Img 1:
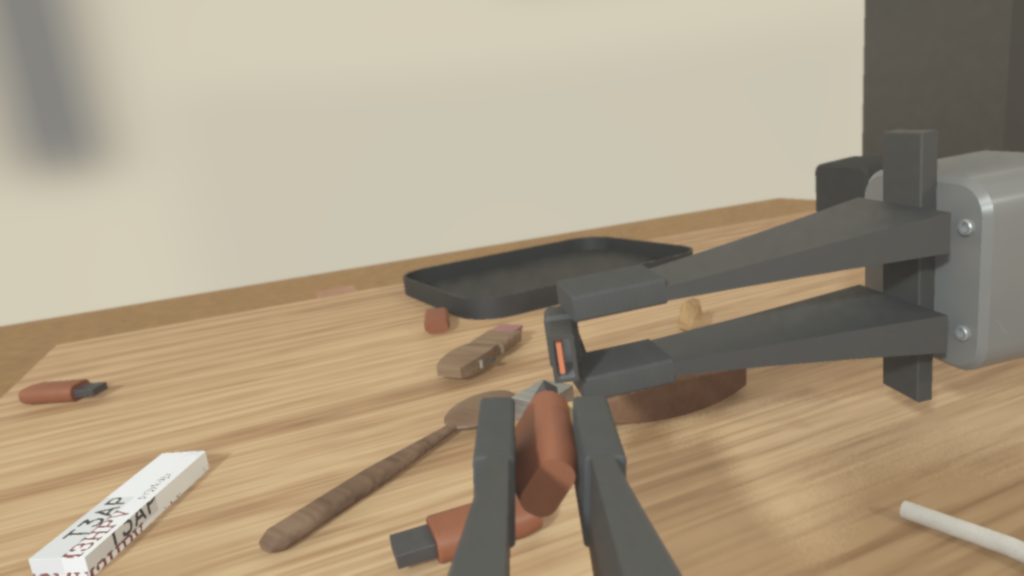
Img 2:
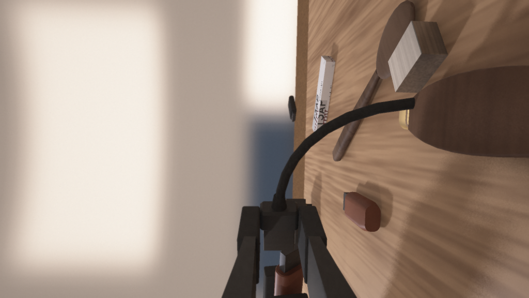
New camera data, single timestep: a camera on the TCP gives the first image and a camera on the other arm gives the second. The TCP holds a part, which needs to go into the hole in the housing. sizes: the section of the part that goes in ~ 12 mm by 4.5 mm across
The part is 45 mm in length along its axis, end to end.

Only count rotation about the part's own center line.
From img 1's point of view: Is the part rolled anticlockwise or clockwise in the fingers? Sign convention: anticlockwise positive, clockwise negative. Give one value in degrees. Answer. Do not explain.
-30
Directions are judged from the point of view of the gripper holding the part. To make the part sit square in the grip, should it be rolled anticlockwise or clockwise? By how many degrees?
Anticlockwise, 30°
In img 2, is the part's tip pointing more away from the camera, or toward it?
Toward
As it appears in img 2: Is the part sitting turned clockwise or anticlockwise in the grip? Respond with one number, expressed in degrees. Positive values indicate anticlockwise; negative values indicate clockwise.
30
